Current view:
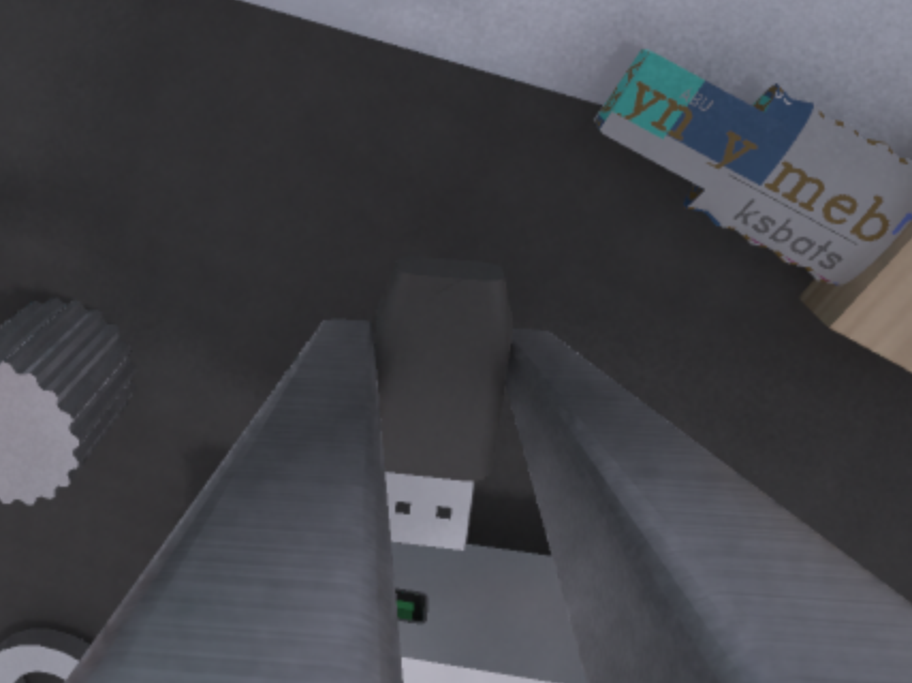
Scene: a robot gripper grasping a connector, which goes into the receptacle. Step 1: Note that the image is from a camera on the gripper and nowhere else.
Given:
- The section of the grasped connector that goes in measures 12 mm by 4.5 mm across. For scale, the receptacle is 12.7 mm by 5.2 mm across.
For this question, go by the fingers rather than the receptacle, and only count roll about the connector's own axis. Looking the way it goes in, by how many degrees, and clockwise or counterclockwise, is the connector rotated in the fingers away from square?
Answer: It's rotated 4° clockwise away from square.
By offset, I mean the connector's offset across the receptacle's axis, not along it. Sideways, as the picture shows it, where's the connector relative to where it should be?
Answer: Too far right
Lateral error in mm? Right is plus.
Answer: 4.6 mm
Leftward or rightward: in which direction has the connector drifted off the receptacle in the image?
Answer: Rightward
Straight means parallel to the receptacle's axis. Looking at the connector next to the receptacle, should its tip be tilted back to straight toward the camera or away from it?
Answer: Its tip should be tilted back away from the camera.
